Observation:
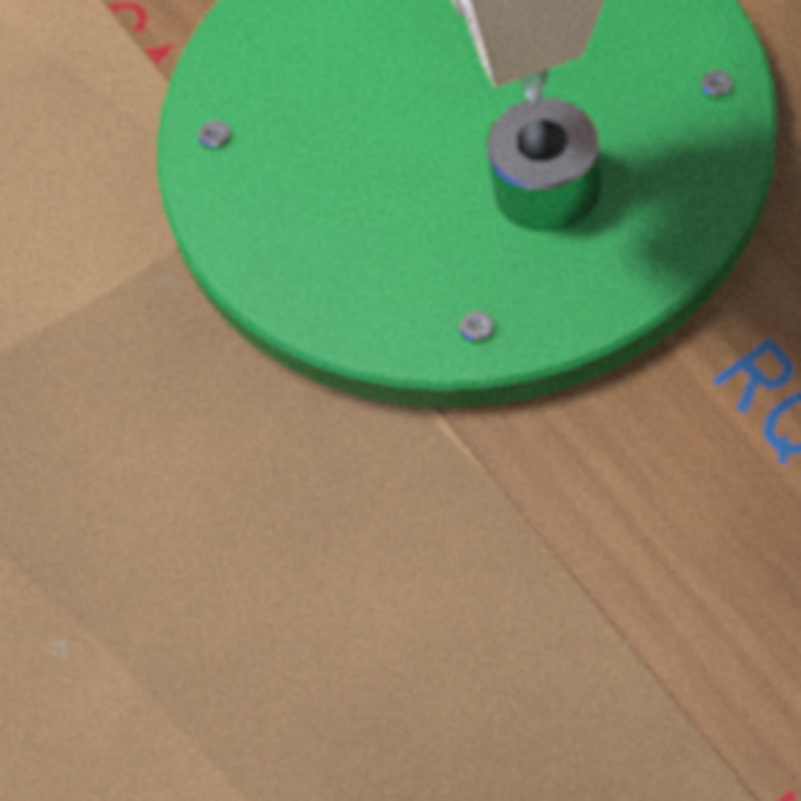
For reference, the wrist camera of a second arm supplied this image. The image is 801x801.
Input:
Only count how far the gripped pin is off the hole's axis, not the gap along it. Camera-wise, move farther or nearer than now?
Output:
Nearer
